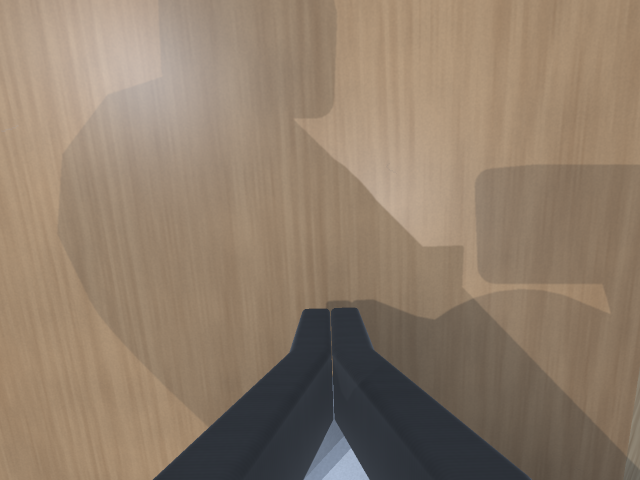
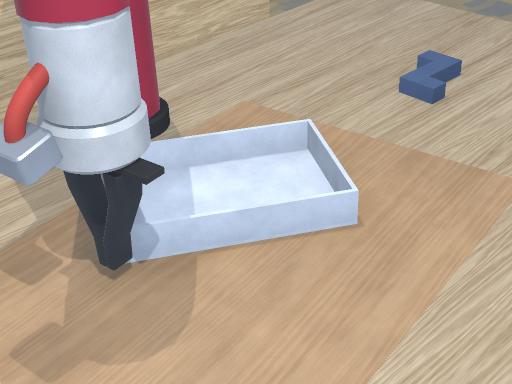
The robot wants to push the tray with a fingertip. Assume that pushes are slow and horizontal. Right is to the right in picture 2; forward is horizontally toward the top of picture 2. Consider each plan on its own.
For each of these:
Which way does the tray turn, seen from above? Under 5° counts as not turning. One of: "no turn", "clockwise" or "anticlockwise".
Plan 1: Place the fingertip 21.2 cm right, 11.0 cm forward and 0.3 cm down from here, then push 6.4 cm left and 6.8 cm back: clockwise
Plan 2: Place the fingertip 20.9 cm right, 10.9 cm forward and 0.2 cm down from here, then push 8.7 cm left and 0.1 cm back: no turn
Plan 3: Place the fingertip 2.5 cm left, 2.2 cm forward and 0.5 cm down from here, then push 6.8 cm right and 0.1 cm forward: anticlockwise
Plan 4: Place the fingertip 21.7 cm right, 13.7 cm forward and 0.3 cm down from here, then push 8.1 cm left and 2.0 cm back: no turn
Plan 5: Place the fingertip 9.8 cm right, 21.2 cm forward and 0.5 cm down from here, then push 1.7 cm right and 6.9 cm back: clockwise
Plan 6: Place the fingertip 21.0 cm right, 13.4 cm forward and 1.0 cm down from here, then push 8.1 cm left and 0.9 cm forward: anticlockwise
